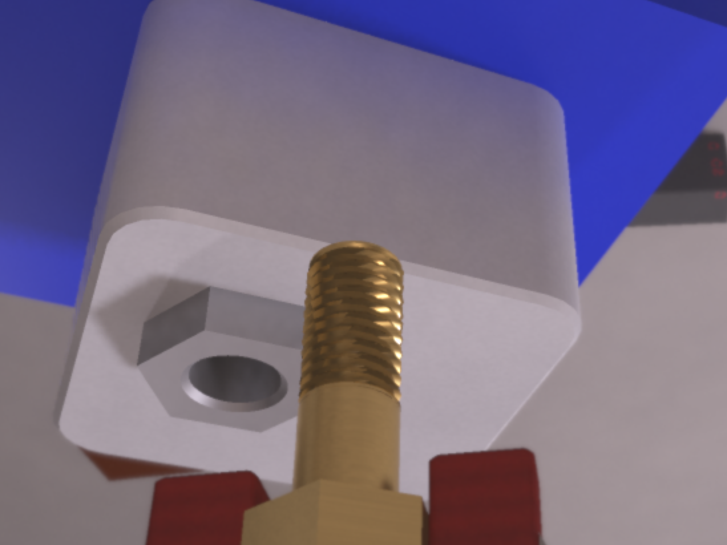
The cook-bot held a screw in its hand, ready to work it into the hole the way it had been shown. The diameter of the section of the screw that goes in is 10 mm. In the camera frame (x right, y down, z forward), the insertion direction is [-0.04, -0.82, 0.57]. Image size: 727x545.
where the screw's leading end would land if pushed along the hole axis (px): (356,253)
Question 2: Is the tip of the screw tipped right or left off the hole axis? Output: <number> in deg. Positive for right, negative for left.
0.0
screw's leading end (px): (355,268)
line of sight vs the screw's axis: 52.0°
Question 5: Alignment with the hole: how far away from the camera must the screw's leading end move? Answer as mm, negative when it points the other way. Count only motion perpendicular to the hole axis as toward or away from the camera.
27
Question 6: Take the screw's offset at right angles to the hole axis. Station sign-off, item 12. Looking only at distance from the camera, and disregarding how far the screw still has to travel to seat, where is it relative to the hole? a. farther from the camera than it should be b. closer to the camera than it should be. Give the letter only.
b
